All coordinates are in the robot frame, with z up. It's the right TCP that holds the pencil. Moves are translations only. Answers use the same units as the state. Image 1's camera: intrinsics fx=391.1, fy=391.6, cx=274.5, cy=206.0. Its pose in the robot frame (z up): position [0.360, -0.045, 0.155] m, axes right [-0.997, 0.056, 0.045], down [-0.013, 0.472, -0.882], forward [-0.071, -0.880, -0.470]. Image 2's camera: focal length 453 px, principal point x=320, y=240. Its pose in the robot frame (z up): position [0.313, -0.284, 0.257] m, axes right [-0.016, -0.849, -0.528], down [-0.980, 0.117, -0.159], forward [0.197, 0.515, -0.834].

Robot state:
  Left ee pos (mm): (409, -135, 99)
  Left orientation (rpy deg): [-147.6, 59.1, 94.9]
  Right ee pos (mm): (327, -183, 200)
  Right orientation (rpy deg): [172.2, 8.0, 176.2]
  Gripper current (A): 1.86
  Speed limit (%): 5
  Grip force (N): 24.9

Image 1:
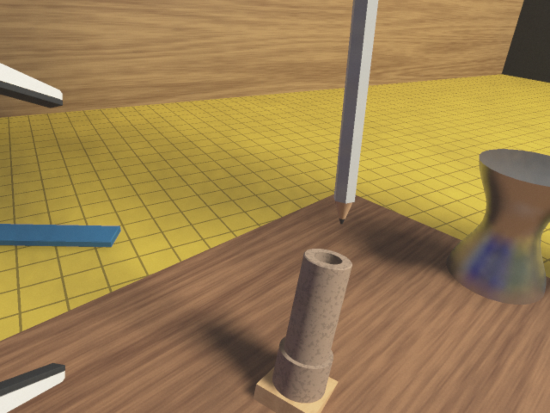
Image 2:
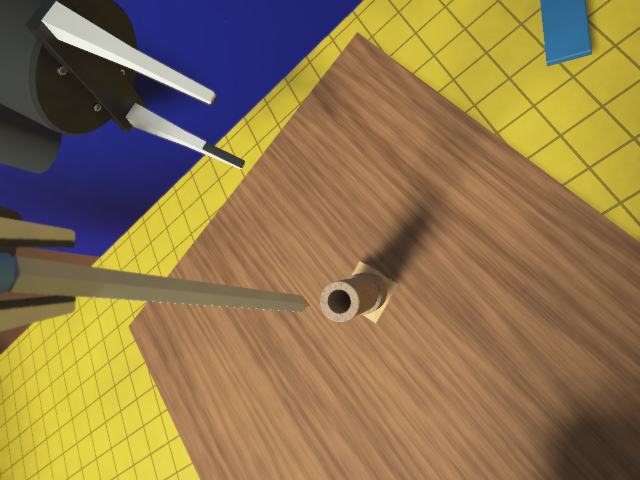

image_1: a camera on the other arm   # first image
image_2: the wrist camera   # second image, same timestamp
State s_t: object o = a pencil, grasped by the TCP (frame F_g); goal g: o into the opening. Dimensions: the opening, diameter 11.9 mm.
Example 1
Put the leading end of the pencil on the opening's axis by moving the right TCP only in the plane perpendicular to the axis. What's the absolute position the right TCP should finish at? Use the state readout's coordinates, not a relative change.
(326, -192, 198)
